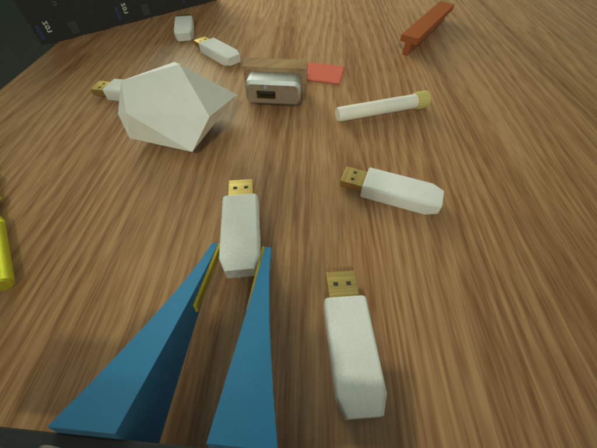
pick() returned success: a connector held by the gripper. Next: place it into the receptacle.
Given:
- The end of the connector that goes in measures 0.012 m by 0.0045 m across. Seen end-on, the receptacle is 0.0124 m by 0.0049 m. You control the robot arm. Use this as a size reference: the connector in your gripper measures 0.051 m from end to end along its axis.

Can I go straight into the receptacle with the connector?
Not yet. Swing the connector's rear end 10 deg left and 4 deg away from the camera, pivoting on its tip. Then guide it straight in.
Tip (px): [241, 182]
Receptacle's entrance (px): [266, 94]
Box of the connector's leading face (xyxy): [228, 178, 253, 186]
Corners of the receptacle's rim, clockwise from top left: [256, 90], [274, 91], [275, 98], [257, 97]
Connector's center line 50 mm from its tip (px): [240, 270]
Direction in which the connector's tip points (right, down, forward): [-0.11, -0.79, 0.60]
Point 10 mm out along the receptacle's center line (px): [263, 103]
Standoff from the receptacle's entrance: 83.1 mm
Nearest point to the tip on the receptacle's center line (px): [241, 182]
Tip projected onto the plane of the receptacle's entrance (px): [265, 95]
